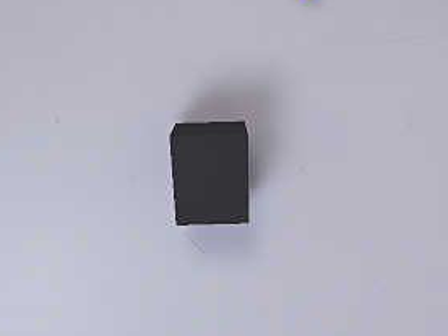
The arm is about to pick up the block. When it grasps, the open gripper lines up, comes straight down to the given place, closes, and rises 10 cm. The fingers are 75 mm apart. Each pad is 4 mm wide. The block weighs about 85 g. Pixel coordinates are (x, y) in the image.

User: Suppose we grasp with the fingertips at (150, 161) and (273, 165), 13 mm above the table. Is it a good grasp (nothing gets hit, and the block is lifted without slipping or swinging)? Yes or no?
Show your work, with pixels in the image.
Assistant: Way in: clear.
The fingers overlap it by 32 mm from their tips.
Width at the pads: 41 mm
Once gripped, the pads press on it head-on.
Weight: about 85 g
Center of mass: (211, 171), 3 mm horizontally from the middle of where it's gripped
The pads can hold that.
Answer: Yes
